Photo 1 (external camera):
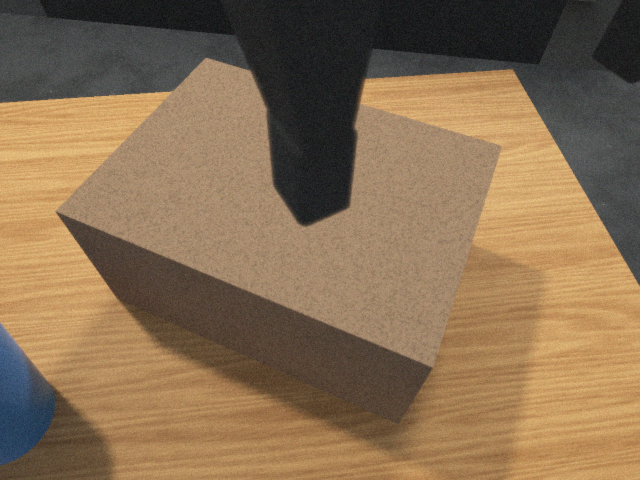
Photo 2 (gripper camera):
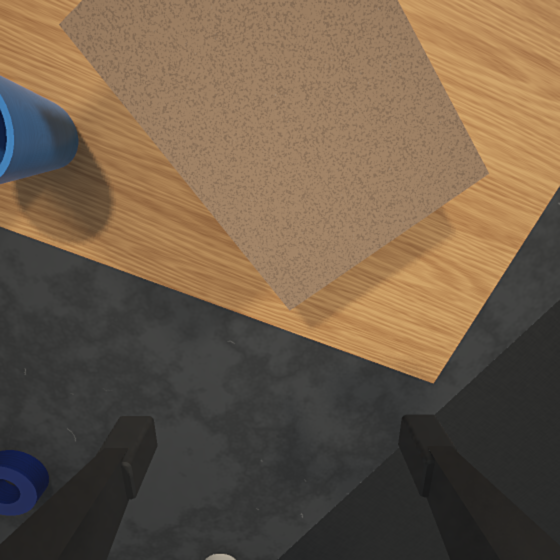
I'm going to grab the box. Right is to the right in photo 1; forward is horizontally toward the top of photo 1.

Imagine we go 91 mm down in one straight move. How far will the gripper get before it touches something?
All the way
